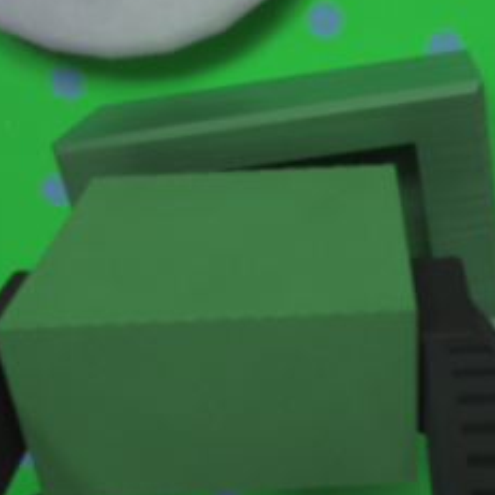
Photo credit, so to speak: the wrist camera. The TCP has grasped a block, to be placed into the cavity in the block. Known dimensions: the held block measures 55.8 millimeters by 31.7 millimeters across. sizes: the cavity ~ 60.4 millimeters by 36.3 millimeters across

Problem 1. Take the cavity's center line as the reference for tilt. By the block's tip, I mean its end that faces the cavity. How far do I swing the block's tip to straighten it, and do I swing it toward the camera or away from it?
4°, away from the camera

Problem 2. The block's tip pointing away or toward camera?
toward

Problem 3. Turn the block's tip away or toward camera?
away

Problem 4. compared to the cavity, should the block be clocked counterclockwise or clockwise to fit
counterclockwise

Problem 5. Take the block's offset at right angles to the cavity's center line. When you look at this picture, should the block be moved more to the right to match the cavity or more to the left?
right

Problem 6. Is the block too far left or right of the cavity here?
left

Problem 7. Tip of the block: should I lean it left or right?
Right.

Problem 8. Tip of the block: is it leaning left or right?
Left.

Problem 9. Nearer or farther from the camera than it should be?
nearer

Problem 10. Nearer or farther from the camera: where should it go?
farther

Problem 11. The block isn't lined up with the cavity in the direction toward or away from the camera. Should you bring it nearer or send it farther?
Farther
